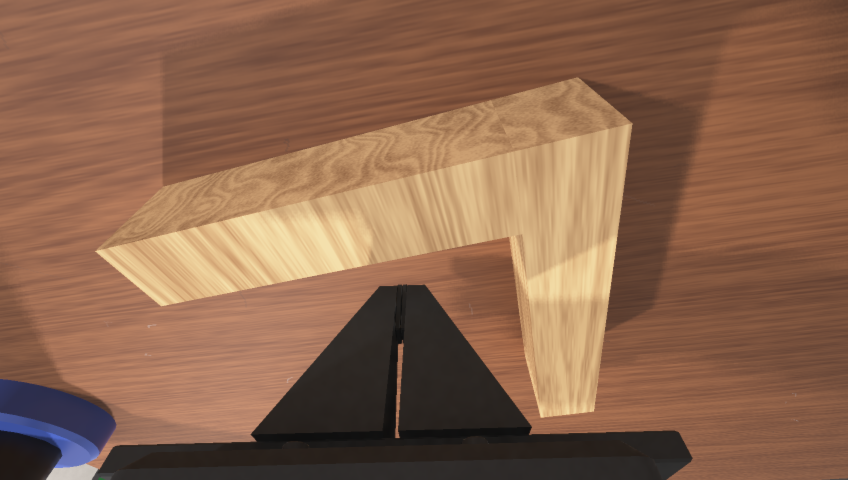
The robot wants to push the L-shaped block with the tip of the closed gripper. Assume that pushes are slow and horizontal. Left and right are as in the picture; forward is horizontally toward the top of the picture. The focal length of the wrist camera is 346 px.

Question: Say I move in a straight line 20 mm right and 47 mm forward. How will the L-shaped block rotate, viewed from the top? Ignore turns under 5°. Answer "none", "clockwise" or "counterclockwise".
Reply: clockwise

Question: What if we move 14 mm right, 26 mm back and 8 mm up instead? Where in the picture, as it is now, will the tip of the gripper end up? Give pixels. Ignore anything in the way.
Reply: (442, 352)

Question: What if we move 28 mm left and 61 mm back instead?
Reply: (347, 380)
